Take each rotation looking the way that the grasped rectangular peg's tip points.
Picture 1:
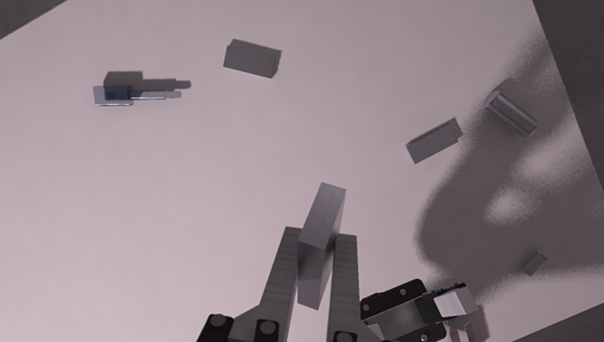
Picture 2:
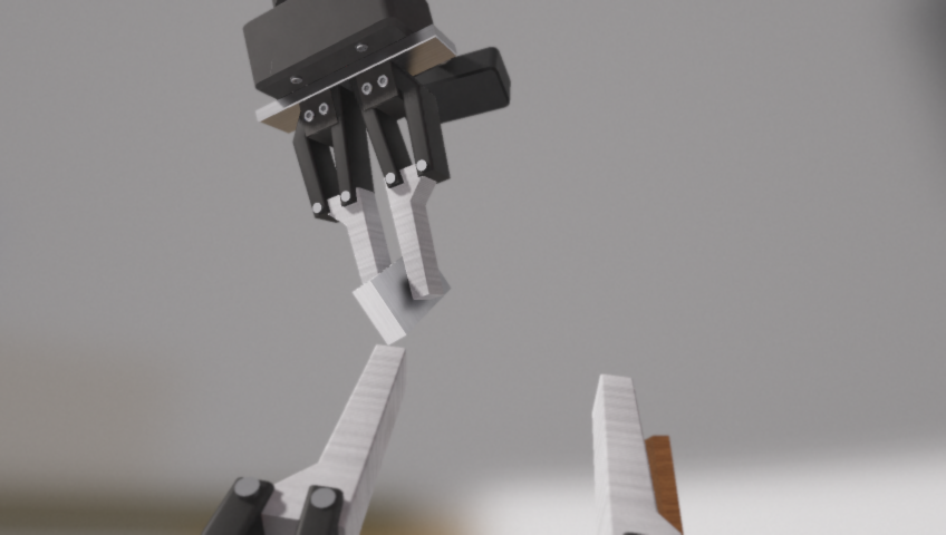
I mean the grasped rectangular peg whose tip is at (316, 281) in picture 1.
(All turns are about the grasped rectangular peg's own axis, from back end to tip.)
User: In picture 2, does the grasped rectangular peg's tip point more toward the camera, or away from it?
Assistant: Toward
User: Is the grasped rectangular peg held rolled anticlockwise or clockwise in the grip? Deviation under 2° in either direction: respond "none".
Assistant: Clockwise
